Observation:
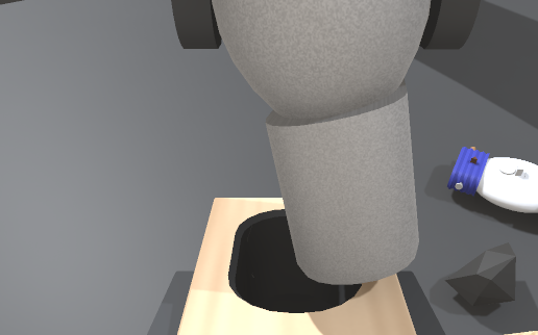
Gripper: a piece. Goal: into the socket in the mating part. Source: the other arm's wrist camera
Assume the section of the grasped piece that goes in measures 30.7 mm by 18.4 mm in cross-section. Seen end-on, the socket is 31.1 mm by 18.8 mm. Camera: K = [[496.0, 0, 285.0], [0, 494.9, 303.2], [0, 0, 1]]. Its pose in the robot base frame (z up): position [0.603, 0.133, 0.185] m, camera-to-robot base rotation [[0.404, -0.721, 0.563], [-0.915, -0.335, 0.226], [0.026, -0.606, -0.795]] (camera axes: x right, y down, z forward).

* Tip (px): [359, 238]
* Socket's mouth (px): [294, 252]
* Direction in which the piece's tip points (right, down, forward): [0.21, 0.83, 0.51]
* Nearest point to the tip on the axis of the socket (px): [294, 239]
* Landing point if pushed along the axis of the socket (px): [357, 251]
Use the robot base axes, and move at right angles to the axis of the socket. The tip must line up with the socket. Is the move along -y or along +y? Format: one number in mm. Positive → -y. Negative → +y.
-10
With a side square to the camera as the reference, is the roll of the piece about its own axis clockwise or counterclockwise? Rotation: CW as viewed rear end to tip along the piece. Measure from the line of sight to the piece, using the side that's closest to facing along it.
Clockwise
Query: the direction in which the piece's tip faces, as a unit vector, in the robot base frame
[-0.23, -0.35, -0.91]
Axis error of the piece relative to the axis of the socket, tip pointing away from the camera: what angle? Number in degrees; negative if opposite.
-3.7
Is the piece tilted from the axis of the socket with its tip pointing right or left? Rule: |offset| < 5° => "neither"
Right
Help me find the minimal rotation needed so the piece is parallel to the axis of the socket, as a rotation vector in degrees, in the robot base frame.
[13, 0, -3]
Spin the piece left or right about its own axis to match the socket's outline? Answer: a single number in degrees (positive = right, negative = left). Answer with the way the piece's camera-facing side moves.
+8.8
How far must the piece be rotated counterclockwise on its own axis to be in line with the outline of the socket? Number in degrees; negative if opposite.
+8.8
